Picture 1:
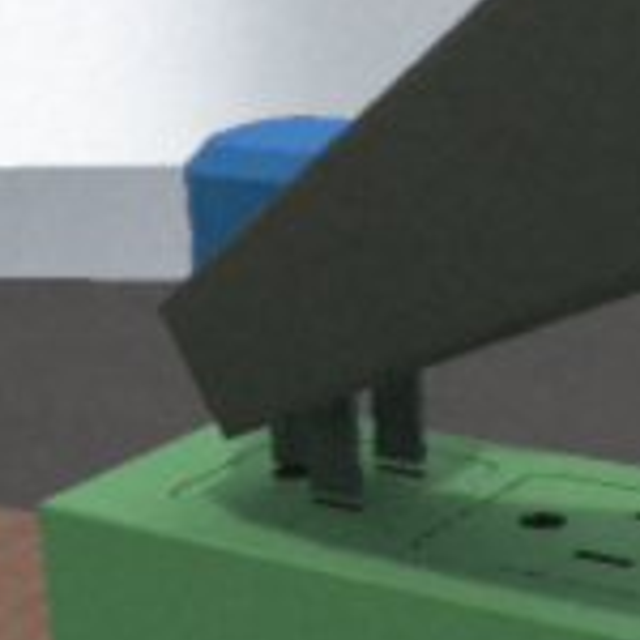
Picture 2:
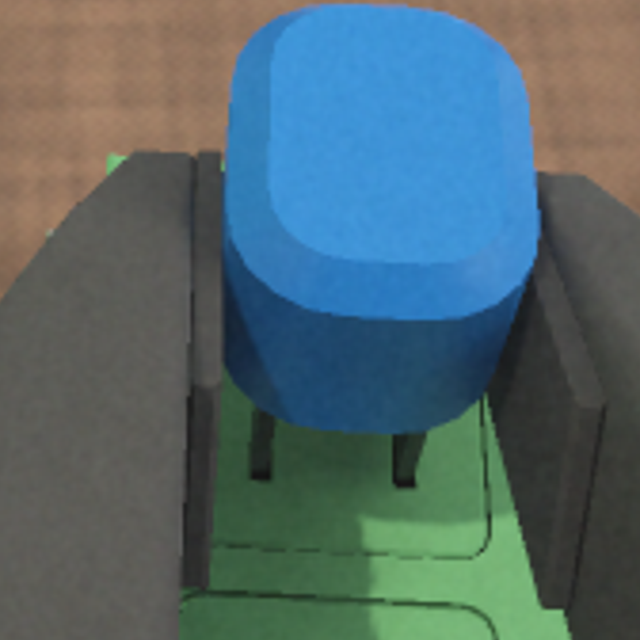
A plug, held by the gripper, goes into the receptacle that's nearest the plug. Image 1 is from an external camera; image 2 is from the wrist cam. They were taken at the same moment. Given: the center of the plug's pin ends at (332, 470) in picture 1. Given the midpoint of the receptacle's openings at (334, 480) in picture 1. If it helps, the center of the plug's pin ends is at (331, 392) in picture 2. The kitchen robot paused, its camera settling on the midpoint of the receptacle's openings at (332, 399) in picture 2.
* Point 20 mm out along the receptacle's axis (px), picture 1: (324, 314)
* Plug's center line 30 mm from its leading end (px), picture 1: (317, 217)
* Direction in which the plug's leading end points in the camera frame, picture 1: [0.08, 0.95, 0.31]
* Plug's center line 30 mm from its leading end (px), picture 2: (370, 203)
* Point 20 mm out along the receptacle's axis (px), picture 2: (357, 282)
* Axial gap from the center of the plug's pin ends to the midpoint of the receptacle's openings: 1.4 mm
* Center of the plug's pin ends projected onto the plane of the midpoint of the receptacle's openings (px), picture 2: (329, 399)
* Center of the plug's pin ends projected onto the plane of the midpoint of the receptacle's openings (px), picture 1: (333, 481)
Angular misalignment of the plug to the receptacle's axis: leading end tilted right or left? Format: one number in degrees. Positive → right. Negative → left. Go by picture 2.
0
